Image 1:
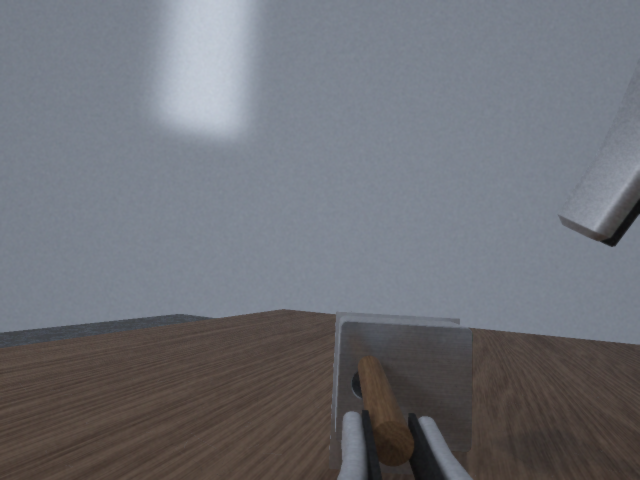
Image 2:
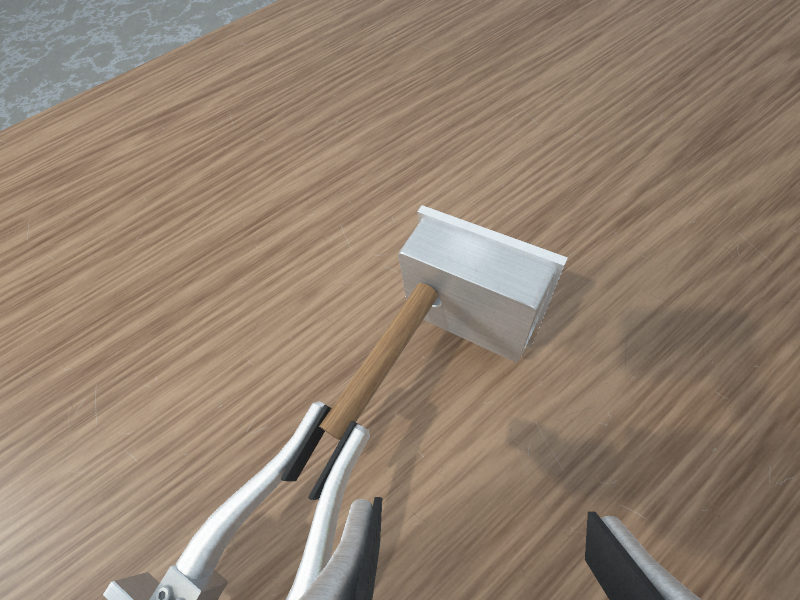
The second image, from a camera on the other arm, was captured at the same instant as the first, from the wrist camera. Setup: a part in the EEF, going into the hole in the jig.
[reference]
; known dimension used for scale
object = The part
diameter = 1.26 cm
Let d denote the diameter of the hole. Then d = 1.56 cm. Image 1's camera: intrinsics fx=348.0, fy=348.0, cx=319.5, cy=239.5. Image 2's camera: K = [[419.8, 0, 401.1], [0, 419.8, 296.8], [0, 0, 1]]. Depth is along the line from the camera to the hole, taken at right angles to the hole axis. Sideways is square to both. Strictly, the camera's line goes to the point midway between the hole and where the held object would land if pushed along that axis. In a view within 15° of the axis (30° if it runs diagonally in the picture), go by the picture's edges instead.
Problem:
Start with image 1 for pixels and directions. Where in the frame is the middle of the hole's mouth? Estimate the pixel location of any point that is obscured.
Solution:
(366, 384)

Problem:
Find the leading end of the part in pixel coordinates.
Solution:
(369, 367)

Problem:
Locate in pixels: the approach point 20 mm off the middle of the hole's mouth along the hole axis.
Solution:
(371, 397)

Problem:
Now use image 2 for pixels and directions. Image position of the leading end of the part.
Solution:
(427, 291)

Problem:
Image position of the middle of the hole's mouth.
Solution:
(427, 297)

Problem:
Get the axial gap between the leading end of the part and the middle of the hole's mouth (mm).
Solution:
1.2 mm

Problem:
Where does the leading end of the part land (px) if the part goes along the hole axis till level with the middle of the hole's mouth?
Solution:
(428, 289)

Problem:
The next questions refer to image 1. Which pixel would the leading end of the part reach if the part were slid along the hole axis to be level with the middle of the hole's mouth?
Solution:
(369, 367)

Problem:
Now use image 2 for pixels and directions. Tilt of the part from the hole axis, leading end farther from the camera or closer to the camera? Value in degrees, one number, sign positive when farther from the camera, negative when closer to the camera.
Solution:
-1

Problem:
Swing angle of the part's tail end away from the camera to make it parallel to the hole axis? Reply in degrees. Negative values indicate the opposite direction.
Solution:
-1

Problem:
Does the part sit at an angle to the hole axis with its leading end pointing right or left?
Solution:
right

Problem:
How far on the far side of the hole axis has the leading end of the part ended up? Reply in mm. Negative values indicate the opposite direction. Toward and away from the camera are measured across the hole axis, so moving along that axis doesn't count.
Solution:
-8.8

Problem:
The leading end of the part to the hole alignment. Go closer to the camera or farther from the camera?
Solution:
farther
